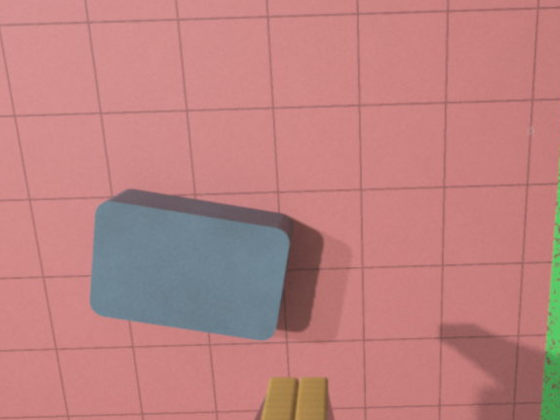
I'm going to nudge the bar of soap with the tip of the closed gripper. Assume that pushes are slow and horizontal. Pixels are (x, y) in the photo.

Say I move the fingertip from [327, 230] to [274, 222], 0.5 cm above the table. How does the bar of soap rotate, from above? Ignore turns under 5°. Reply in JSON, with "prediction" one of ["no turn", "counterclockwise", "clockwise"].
{"prediction": "counterclockwise"}
